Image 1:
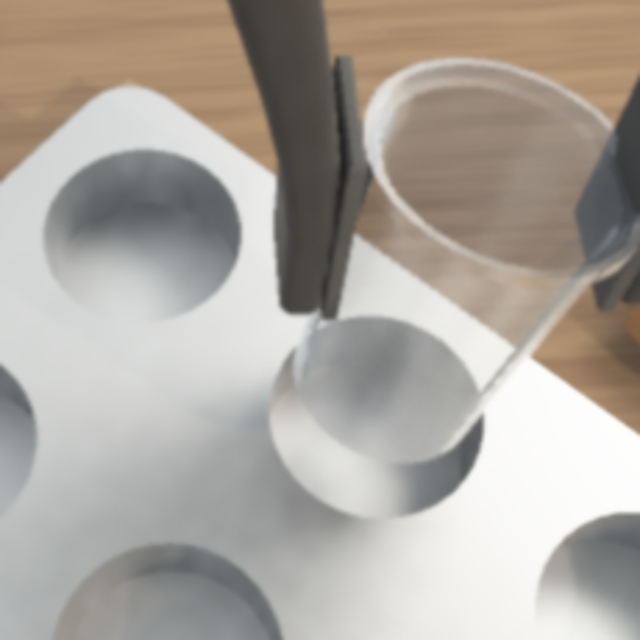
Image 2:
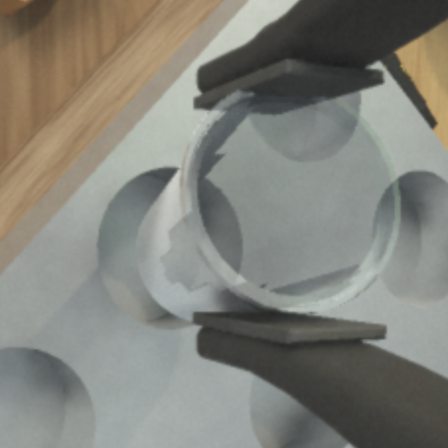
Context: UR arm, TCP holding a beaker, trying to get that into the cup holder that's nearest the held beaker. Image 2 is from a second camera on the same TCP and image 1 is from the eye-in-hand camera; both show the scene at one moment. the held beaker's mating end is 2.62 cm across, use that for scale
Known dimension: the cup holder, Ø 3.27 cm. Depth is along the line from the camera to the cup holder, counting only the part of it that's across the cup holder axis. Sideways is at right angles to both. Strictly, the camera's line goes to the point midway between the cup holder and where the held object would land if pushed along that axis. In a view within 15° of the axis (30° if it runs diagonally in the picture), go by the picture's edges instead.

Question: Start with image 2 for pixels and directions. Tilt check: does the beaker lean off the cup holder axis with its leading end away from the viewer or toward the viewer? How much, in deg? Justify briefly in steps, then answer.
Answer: Leading end at (204, 252)
30 mm back along its center line: (260, 217)
If it were straight, that would be at (294, 254)
The difference has a component of 30.6 px toward the viewer
At about 5.36 px/mm, that's 30.6 / 5.36 = 5.7 mm
Its back end leans asin(5.7 / 30) = 11° that way, so its leading end points away from the viewer
=> Away, 11 deg
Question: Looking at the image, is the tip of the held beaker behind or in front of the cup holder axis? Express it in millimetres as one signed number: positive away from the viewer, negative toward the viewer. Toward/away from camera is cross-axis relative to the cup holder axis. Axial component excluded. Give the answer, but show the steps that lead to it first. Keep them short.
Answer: Image 2: leading end at (204, 252), cup holder at (172, 248)
Image 1: leading end at (383, 381), cup holder at (377, 413)
Let g be the gap along the axis, d the offset away from image 2's camera, and s the offset downward in image 2
s ≈ 0.8 mm
In image 2 it looks 5.8 mm out along the axis: 0.44 g + 0.9 d = 5.8
In image 1 it looks 4.5 mm out along the axis: 0.38 g - 0.84 d - 0.4 s = 4.5
Solving: g = 12.9 mm, d = 0.1 mm
=> 0.1
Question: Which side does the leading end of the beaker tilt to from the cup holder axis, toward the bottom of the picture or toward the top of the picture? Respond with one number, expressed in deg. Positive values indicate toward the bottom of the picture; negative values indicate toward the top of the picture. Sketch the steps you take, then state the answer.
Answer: Leading end at (204, 252)
30 mm back along its center line: (260, 217)
If it were straight, that would be at (294, 254)
The difference has a component of 36.4 px toward the top of the picture
At about 6.48 px/mm, that's 36.4 / 6.48 = 5.6 mm
Its back end leans asin(5.6 / 30) = 11° that way, so its leading end points toward the bottom of the picture
=> 11
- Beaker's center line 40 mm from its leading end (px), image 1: (491, 190)
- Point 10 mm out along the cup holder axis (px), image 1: (386, 388)
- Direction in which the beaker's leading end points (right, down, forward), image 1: [-0.18, 0.60, 0.78]
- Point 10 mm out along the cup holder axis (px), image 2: (196, 248)
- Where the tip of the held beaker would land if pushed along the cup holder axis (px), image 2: (173, 252)
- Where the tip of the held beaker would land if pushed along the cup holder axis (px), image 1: (371, 413)
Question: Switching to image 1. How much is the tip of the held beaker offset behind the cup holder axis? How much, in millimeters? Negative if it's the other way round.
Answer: -0.4
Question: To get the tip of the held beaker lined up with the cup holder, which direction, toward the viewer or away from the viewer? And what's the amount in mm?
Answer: Away, 0.4 mm
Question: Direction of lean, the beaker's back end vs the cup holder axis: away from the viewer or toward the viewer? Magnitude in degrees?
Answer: Away, 15 deg
